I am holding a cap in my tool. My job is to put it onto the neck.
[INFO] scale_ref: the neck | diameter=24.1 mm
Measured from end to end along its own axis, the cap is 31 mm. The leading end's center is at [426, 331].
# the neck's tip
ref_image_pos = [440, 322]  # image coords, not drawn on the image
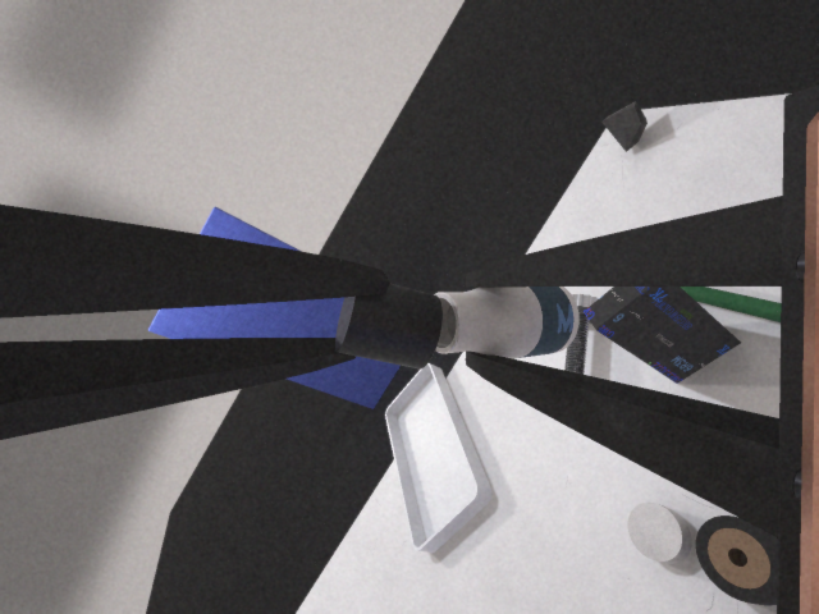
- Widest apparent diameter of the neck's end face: 59 px
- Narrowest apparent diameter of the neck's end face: 35 px
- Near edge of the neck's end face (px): [458, 321]
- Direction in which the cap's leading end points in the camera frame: [0.93, 0.24, 0.28]
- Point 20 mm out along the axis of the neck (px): [396, 325]
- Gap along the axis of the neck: 0.0087 m
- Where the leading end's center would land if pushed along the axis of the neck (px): [445, 330]

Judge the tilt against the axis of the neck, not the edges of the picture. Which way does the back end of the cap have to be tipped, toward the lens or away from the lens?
Toward the lens

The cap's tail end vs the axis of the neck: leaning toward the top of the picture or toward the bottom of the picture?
Up

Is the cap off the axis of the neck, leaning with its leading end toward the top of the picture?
No

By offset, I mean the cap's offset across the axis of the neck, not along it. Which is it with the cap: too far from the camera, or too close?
Too close to the camera, 2.9 mm.

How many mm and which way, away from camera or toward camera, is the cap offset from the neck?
2.9 mm toward the camera.

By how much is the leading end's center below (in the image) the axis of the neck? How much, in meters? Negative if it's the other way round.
0.0031

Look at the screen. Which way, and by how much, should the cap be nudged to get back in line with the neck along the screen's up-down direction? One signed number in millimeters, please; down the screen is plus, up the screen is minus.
-3.1 mm
